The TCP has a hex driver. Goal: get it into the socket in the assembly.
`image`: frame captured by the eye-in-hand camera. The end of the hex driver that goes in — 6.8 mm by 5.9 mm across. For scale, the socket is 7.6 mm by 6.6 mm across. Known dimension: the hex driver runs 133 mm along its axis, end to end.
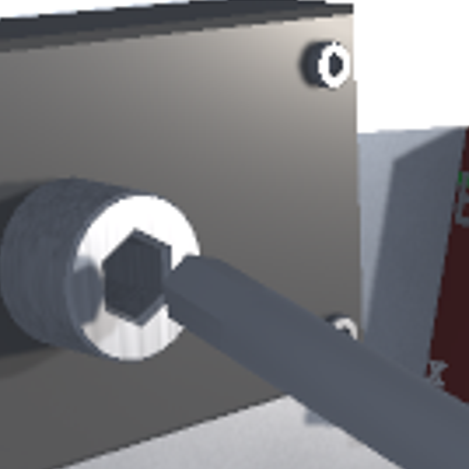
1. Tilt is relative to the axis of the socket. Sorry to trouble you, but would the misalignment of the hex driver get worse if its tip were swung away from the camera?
Yes

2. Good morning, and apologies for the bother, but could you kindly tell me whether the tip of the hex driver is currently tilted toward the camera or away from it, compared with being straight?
Away

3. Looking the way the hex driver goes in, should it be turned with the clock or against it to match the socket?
With it

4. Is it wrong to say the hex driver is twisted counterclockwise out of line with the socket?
No

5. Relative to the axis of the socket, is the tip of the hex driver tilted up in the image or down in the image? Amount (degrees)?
Up, 12°

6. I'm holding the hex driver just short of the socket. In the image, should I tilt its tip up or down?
Down

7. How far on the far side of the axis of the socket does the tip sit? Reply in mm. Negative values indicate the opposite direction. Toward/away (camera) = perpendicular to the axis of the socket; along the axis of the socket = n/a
0.9

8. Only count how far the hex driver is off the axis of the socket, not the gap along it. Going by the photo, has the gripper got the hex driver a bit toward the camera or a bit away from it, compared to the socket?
A bit away from the camera, 0.9 mm.

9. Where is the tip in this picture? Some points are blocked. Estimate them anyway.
(191, 286)

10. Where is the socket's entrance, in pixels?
(138, 278)

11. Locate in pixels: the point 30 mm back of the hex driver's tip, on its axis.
(397, 413)

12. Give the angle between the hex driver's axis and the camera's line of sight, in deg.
37°

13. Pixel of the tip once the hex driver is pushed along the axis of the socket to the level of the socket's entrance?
(147, 276)
